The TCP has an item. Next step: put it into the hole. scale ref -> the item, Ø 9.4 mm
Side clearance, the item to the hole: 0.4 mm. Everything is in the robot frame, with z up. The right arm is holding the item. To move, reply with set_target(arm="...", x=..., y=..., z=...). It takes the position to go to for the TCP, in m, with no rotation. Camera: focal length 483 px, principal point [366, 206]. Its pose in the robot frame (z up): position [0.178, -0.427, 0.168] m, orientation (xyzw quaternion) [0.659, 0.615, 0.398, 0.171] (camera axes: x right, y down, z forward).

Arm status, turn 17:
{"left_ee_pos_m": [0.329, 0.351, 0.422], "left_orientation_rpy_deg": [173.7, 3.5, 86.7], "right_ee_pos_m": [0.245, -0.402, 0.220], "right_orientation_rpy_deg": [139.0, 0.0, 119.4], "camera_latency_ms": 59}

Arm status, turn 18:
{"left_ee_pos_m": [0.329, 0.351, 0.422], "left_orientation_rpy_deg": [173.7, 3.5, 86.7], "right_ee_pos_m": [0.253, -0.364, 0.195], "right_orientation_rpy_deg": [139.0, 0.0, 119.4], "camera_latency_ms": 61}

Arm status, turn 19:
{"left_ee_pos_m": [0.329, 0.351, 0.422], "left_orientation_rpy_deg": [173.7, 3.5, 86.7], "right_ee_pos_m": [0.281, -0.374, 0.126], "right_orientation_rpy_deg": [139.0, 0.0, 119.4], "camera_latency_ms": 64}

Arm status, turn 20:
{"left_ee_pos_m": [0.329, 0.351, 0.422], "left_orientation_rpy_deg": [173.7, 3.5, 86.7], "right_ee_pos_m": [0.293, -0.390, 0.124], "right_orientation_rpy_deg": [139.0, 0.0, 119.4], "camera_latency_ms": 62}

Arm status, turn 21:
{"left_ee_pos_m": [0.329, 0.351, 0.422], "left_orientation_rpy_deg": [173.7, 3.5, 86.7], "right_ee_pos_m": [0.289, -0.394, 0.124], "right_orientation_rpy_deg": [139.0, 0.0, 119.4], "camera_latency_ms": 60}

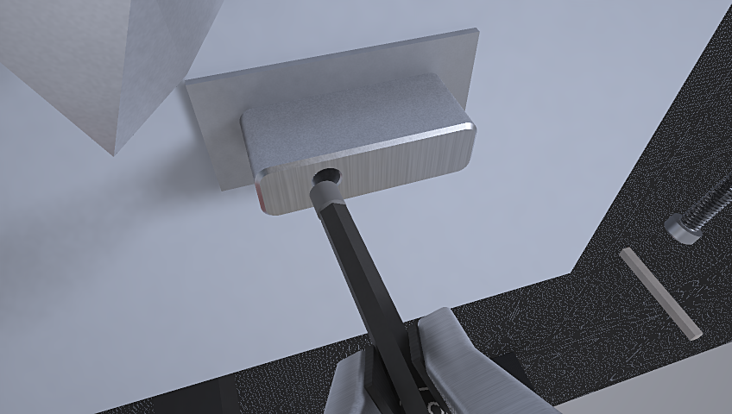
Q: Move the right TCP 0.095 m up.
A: set_target(arm="right", x=0.289, y=-0.394, z=0.219)
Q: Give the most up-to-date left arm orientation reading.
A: [173.7, 3.5, 86.7]
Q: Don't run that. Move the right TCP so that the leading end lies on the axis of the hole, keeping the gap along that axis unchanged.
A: set_target(arm="right", x=0.299, y=-0.389, z=0.124)
